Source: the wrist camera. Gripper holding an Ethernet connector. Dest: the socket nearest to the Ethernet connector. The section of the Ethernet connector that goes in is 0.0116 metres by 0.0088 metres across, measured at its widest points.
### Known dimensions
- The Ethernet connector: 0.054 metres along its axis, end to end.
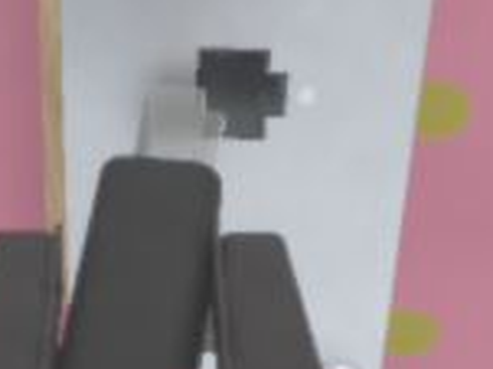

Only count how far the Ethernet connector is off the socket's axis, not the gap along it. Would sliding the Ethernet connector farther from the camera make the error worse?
Yes
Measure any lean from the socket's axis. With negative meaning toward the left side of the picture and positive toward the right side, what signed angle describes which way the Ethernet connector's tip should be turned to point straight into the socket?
-7°
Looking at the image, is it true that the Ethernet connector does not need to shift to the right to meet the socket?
No
